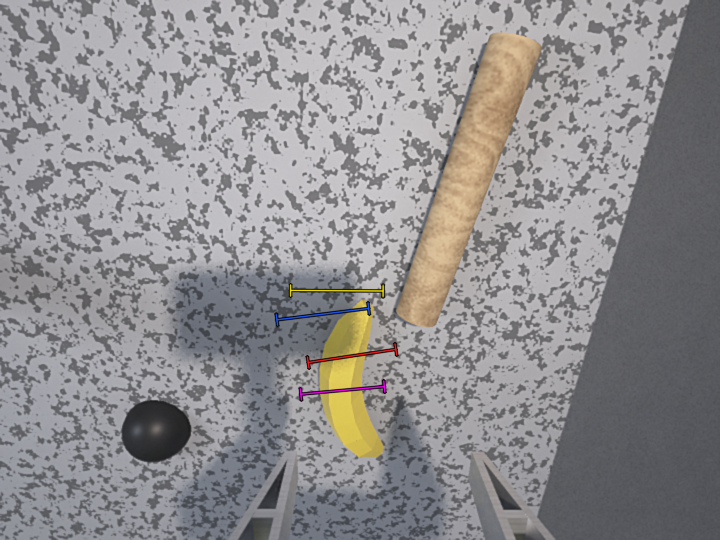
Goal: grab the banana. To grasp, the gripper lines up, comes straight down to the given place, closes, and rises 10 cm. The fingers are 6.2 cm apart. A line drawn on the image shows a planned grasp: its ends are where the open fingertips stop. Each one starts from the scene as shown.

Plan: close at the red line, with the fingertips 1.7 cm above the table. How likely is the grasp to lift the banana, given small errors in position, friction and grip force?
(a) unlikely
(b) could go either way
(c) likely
a

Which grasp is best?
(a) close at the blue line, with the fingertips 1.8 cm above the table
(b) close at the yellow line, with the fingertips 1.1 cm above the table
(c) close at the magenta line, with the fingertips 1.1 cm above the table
(c)
